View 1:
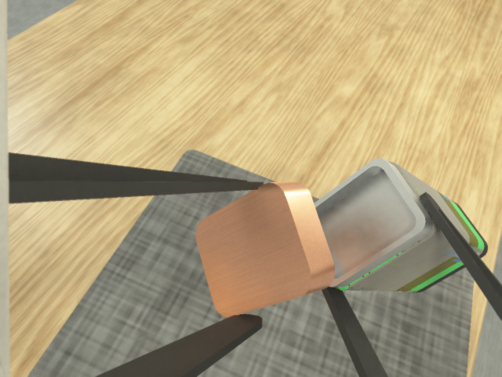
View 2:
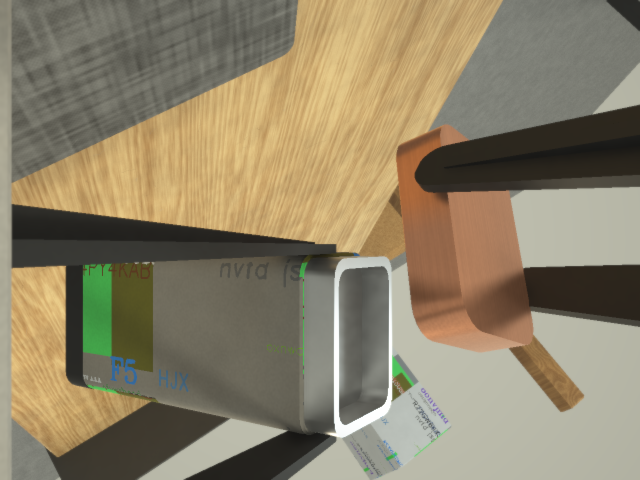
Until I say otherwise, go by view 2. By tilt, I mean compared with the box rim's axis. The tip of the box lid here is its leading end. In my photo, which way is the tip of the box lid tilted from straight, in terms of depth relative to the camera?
Away from the camera

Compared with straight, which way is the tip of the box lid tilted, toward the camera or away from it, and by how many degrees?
Away from the camera, 7.2°

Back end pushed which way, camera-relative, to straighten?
Away from the camera.

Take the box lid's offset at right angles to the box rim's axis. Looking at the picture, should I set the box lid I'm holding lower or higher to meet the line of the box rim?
lower

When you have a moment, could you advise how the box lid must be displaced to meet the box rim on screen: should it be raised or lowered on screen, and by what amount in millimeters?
Lowered, 25 mm

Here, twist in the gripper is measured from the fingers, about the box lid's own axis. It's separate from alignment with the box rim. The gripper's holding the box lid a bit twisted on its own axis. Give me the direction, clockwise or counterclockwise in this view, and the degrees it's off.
Counterclockwise, 22.9°

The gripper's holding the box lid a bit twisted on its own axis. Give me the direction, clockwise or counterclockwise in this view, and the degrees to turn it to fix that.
Clockwise, 22.9°

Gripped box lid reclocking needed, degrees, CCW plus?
-22.9°

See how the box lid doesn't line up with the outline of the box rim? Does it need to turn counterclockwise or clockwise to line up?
counterclockwise

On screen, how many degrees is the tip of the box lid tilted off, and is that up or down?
14.9°, down
